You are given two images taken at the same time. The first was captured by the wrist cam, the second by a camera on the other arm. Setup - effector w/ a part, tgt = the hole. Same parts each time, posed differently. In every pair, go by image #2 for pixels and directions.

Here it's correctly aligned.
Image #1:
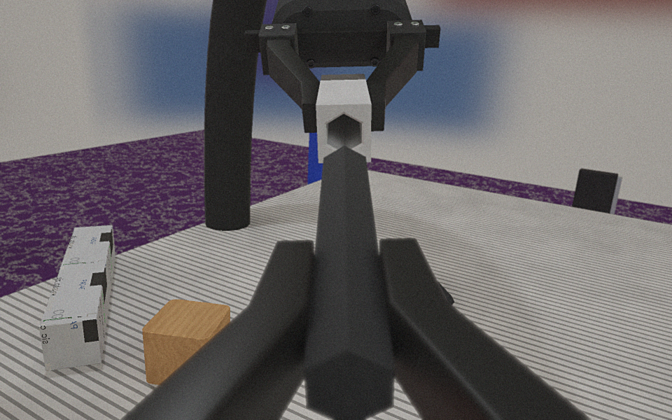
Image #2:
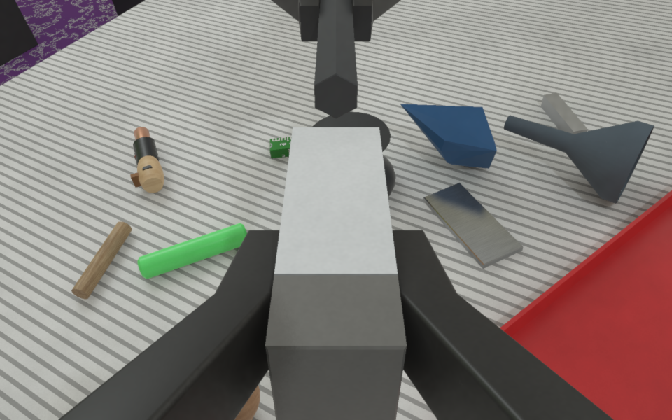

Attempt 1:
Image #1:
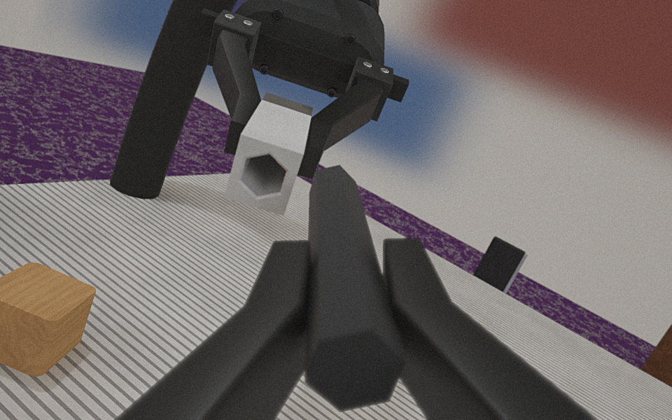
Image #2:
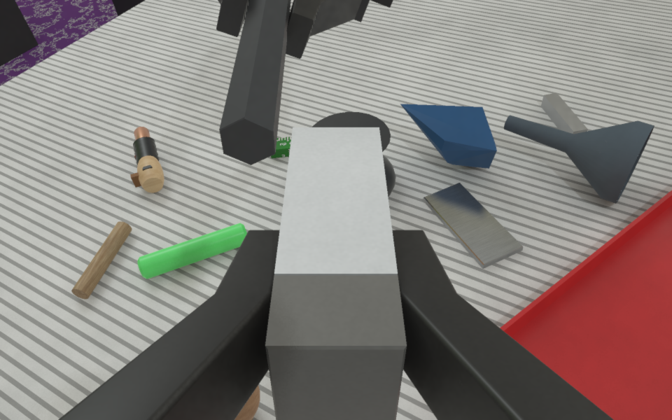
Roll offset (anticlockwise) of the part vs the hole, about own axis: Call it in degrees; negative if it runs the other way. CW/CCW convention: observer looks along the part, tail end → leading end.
+1
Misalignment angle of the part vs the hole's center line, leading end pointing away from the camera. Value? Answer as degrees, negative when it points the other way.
+6
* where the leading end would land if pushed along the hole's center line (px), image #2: (246, 149)

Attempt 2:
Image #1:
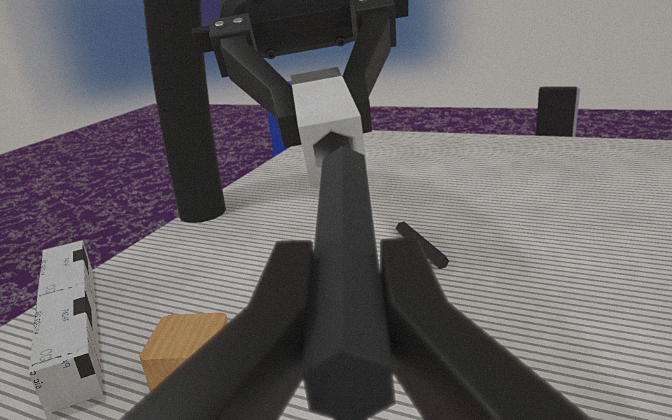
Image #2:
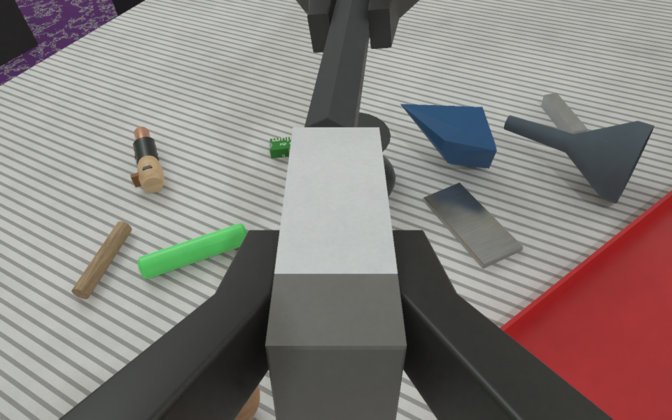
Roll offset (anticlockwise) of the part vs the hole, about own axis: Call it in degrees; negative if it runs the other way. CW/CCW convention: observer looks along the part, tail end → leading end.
-2
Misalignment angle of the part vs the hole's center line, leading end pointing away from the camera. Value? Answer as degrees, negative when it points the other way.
+6
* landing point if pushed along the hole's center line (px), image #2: (328, 167)

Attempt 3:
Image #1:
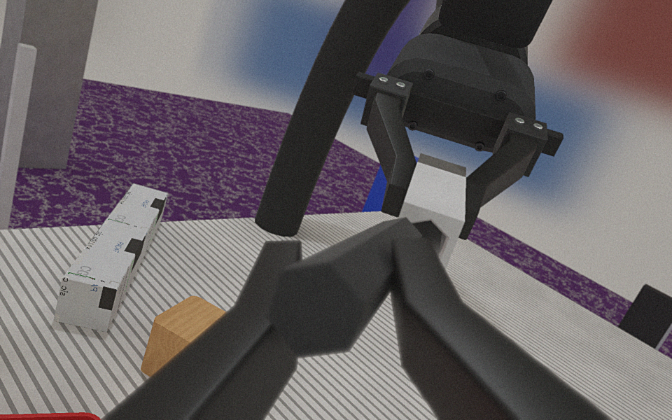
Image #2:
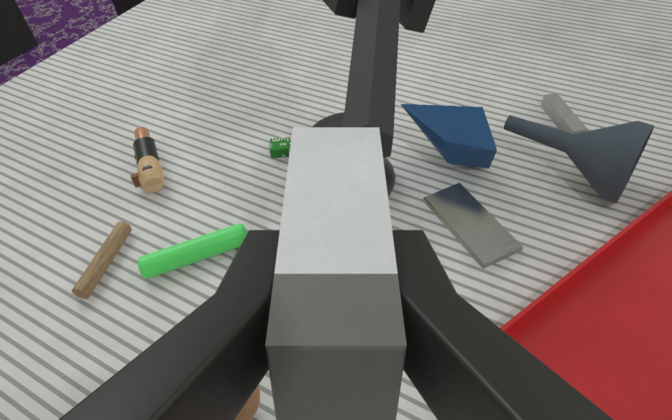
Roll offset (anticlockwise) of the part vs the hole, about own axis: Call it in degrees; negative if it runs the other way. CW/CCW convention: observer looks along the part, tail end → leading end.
+1
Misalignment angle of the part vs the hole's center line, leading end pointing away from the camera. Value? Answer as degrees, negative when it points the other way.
+17
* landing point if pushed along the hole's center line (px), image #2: (368, 162)
